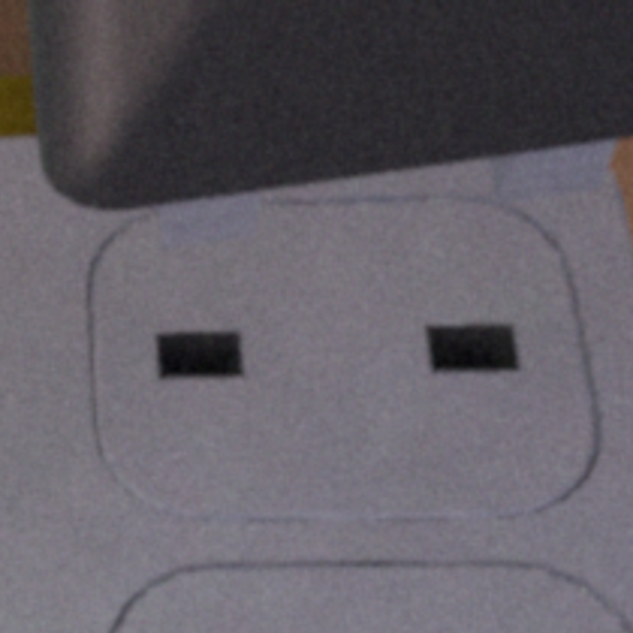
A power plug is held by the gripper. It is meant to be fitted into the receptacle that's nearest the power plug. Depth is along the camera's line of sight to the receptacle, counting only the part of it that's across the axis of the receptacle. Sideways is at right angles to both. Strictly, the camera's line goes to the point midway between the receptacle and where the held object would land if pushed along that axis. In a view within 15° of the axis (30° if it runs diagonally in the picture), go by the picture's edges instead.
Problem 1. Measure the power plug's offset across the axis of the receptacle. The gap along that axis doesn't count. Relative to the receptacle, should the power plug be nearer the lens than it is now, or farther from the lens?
Farther

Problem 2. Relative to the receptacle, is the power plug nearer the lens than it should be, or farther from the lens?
Nearer

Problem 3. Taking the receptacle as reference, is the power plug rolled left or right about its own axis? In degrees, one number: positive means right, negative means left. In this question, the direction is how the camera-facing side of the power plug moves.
2

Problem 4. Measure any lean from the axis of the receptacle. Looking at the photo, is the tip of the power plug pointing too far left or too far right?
It's pointing too far right.

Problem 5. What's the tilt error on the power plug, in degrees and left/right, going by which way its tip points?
7° right

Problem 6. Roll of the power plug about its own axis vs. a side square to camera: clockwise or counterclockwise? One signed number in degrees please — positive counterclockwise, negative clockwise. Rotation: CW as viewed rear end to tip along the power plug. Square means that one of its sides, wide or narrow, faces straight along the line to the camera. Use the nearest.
16
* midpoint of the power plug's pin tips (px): [369, 202]
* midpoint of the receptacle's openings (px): [334, 351]
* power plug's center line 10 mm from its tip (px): [390, 95]
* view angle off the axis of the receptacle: 38°
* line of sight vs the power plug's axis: 41°
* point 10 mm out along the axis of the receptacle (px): [367, 275]
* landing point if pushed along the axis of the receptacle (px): [296, 380]
